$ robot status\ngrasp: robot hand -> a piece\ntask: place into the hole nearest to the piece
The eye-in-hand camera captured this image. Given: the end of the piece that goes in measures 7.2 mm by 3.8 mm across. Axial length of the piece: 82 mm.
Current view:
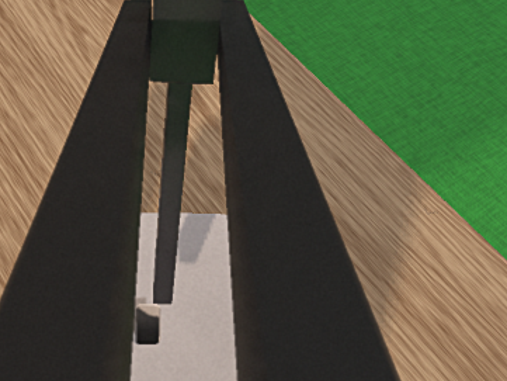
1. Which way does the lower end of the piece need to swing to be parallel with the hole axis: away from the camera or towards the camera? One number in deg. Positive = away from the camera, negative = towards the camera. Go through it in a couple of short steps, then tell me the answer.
If it were straight, the piece would be seen about 29° from end-on
It's seen about 38° from end-on
Its upper end leans 38 - 29 = 9° away from the camera, so its lower end points towards the camera
=> 9
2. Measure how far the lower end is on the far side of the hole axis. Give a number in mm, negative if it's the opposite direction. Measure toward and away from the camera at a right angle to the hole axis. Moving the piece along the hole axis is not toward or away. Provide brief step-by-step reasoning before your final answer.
Lower end at (162, 289), hole at (147, 324)
Gap along the axis ≈ 6.6 mm
Pushed straight in, it lands at (162, 305)
Its miss has a component of 18.0 px away from the camera
Scale that way ≈ 4.57 px/mm
Offset = 18.0 / 4.57 = 3.9 mm
=> 3.9
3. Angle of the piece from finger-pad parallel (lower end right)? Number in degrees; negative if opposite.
-4
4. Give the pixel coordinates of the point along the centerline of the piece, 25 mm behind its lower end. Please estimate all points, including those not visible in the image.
(169, 203)
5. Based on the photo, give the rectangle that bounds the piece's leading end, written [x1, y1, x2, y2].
[152, 274, 172, 305]
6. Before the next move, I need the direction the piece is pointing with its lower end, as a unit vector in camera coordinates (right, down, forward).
[-0.07, 0.81, 0.58]
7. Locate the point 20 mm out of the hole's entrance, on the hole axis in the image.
(146, 273)
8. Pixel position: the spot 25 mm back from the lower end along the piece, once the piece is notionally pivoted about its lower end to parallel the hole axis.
(162, 220)
